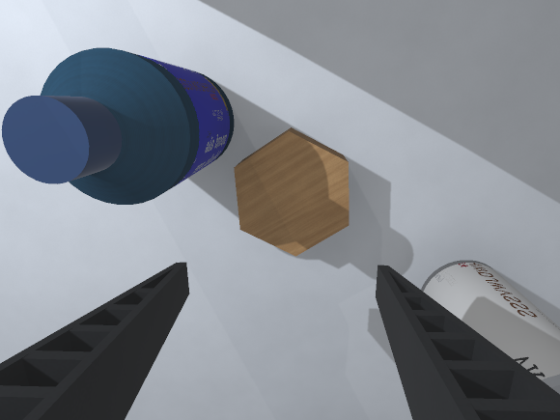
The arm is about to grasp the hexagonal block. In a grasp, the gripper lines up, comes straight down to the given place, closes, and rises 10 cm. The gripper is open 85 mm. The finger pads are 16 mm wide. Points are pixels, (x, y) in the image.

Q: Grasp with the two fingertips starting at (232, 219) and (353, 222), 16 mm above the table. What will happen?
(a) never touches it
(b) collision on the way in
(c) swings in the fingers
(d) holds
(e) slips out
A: d
